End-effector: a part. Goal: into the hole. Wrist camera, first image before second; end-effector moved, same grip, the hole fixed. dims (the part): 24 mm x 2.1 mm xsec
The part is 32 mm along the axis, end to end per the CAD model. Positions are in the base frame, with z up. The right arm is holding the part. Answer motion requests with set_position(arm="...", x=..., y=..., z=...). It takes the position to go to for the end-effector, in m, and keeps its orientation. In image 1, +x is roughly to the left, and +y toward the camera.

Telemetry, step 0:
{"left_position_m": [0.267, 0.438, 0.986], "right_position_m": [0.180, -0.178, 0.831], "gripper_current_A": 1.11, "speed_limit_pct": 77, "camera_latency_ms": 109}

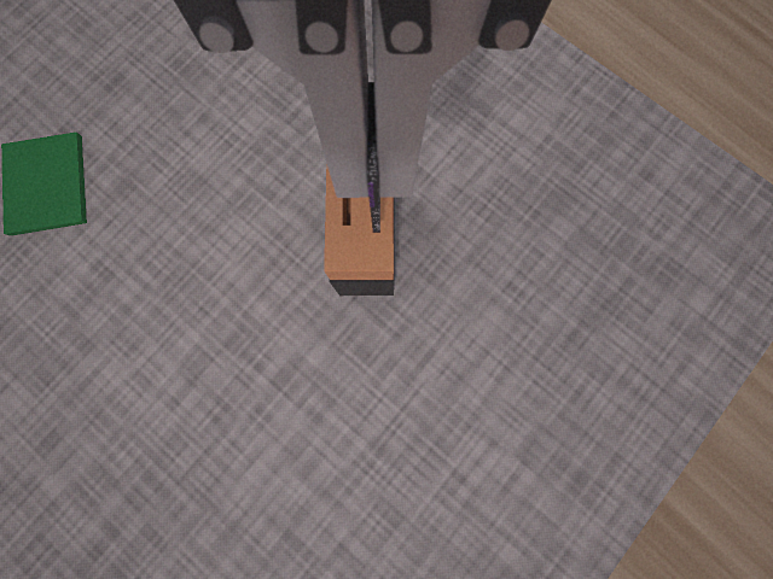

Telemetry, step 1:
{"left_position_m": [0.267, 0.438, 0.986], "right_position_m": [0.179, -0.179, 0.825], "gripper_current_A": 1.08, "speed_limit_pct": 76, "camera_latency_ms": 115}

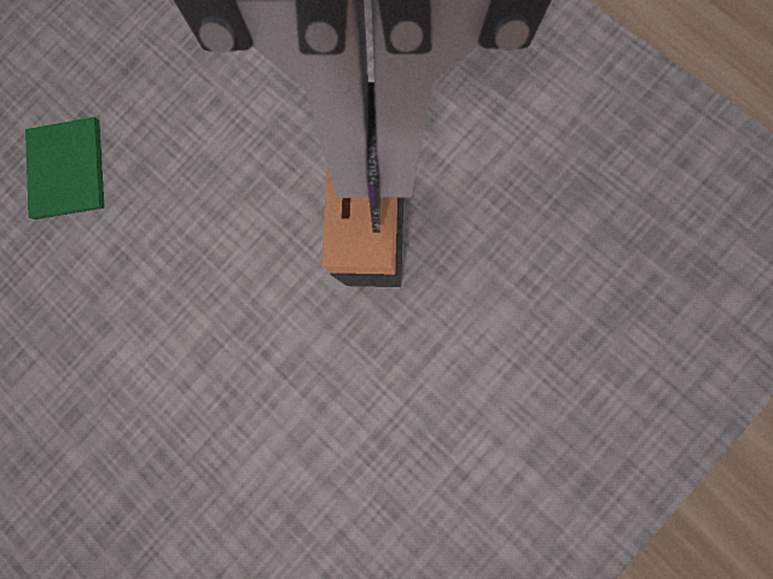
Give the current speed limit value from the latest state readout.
76%
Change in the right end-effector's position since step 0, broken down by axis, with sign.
[-0.001, -0.001, -0.006]
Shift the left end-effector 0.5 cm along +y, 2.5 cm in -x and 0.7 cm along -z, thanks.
set_position(arm="left", x=0.242, y=0.443, z=0.979)
